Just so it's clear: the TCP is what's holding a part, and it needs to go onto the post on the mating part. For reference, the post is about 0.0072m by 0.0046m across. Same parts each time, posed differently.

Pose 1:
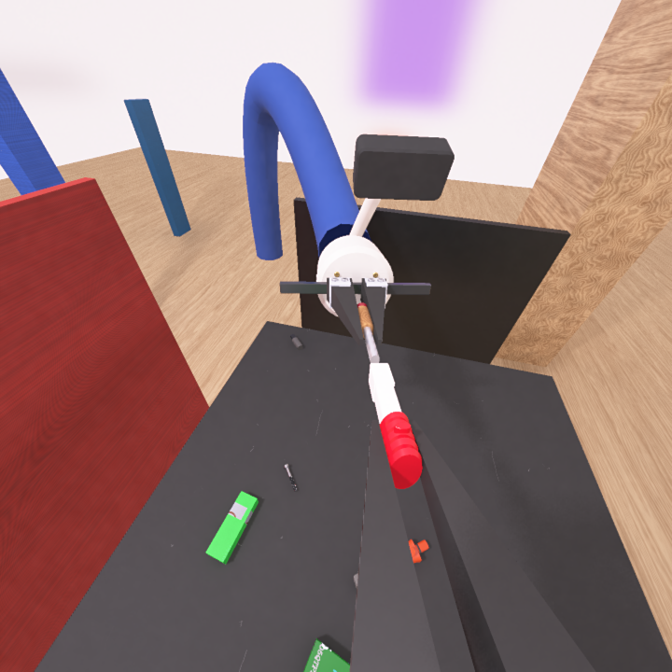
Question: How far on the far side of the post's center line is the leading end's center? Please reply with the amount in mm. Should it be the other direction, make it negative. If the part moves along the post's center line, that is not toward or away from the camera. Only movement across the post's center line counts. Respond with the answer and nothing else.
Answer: 0.0

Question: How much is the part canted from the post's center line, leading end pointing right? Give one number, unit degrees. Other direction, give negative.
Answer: 0

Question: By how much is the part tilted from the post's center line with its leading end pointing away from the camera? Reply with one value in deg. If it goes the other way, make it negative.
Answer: 0

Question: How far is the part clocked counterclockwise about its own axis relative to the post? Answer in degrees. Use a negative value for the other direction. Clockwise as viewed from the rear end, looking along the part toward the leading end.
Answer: 0

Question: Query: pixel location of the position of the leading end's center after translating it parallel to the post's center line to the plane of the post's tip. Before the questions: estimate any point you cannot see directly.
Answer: (375, 360)

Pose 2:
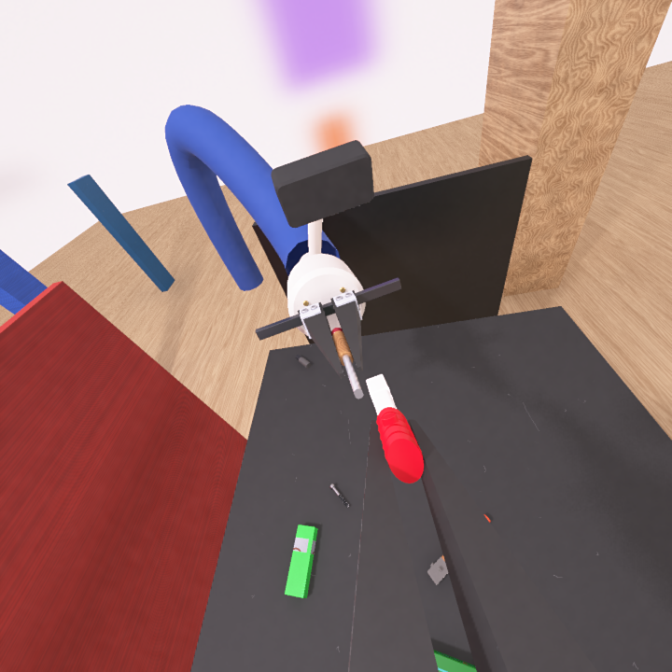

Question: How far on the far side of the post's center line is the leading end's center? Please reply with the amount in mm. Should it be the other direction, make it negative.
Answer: -3.6

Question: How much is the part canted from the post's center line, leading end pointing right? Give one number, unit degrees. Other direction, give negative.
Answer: 3

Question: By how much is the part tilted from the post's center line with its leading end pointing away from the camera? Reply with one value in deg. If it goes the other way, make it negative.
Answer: 16

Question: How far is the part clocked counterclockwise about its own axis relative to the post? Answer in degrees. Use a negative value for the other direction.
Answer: 2

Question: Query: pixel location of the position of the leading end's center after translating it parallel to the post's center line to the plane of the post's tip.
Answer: (375, 381)

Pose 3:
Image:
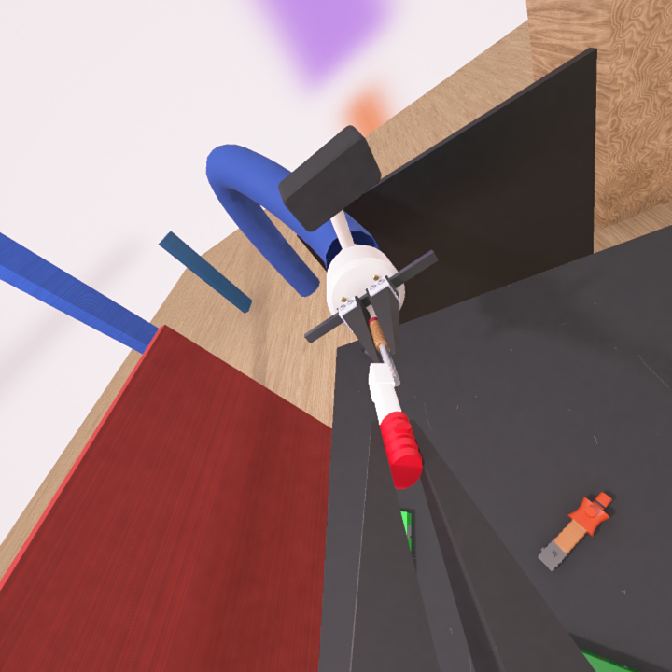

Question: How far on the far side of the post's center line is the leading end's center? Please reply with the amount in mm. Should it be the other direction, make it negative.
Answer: -10.5

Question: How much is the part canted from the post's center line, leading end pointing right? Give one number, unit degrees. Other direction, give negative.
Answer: 0

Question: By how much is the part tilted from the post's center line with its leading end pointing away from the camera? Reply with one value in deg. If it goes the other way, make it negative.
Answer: 0

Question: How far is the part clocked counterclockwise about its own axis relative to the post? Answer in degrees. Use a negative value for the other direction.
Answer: -38

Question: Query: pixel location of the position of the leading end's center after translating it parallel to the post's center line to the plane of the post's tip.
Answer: (377, 369)

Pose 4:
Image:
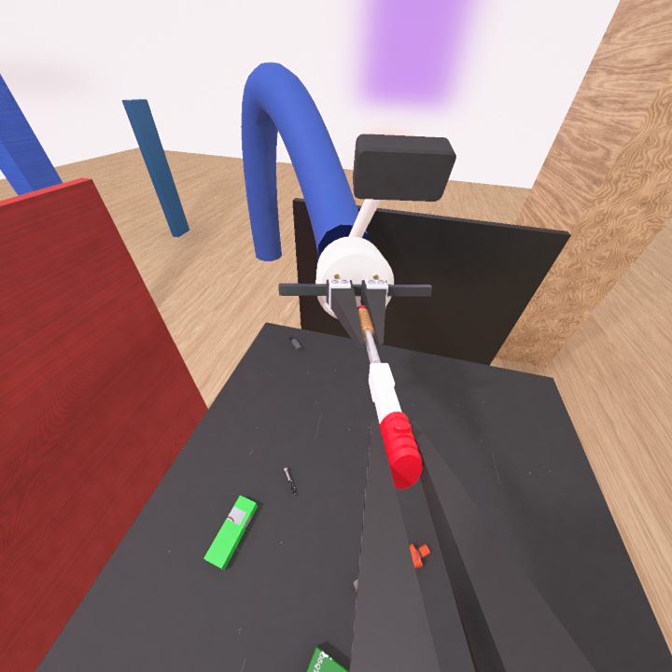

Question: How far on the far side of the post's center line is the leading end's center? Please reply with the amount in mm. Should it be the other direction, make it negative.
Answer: -0.1

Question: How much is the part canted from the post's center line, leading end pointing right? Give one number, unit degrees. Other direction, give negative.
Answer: 0

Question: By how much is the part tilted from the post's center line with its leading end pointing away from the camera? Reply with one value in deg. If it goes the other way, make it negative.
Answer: 0

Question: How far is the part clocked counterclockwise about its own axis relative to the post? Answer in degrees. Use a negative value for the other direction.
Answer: 0

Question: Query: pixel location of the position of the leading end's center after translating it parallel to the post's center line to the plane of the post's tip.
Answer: (376, 365)

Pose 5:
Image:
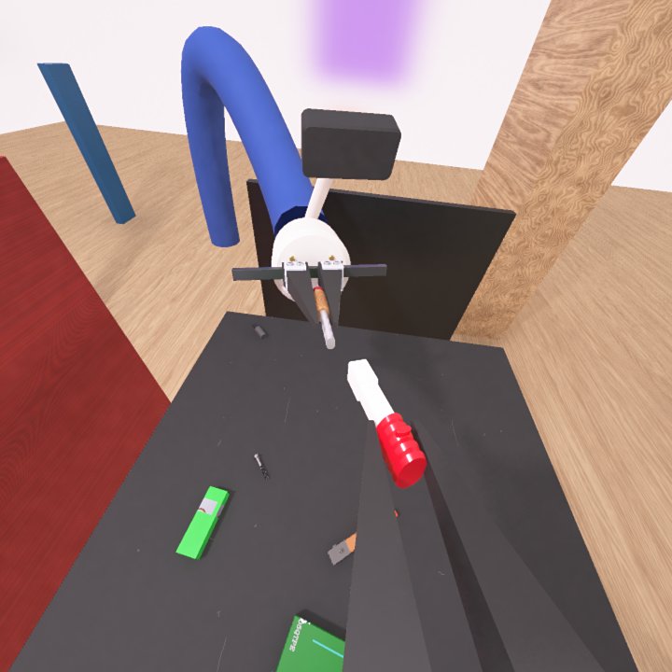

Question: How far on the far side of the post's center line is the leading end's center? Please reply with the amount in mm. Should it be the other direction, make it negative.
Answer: 6.5

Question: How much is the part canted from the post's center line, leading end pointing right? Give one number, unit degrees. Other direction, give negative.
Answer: -6

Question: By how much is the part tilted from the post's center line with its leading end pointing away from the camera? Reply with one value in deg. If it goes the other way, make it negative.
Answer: -4

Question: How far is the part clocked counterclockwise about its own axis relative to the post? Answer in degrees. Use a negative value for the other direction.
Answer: 0

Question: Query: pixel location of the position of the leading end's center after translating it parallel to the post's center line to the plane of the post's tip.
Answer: (349, 348)

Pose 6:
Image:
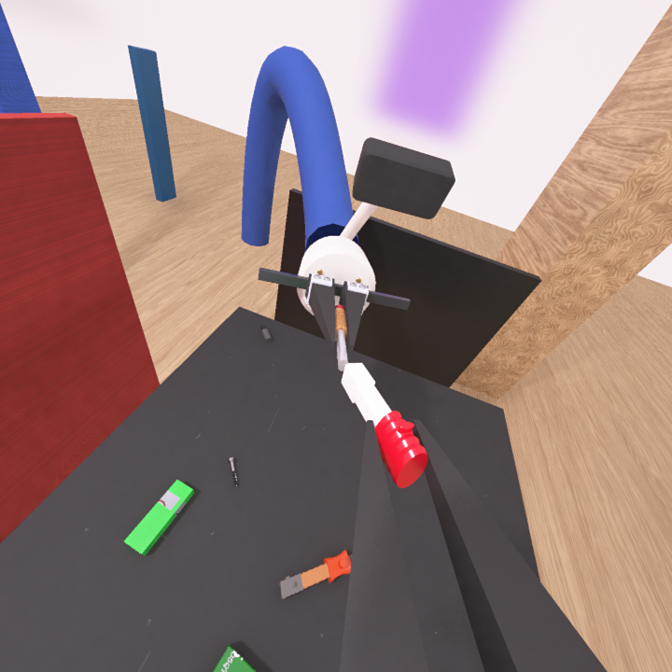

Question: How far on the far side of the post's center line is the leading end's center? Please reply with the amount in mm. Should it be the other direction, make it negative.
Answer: -0.9

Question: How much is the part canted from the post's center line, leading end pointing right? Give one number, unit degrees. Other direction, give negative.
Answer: -17

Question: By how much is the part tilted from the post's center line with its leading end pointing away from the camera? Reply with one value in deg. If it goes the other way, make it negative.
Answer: -5

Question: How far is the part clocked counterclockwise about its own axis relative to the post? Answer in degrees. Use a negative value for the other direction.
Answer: 2

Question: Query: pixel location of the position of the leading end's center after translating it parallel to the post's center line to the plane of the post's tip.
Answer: (350, 363)

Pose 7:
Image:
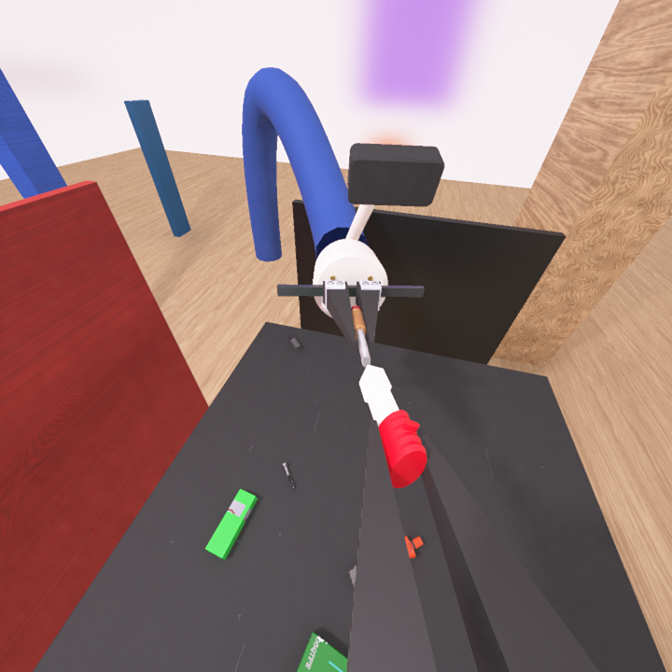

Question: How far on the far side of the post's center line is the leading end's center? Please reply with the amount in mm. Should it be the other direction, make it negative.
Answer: -2.8

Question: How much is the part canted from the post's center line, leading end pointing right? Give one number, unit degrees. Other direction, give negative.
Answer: -5

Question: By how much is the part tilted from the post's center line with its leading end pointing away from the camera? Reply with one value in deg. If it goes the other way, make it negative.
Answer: 2

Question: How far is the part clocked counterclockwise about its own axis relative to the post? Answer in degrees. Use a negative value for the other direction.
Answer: -19

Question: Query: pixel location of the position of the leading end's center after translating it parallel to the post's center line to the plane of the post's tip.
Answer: (366, 357)

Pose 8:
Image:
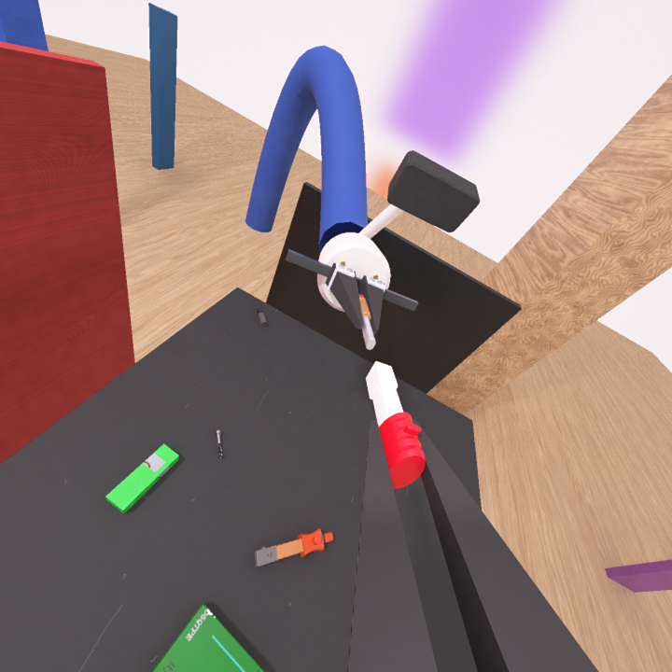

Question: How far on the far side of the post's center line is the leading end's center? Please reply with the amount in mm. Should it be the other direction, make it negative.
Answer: 0.1

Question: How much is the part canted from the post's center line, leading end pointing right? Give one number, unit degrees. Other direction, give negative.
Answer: 0

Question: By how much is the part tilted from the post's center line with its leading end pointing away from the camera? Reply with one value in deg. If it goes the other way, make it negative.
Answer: 0

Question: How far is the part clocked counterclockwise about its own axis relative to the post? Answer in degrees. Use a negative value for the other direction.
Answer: 0

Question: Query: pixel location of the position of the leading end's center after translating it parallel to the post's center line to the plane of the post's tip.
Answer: (370, 344)
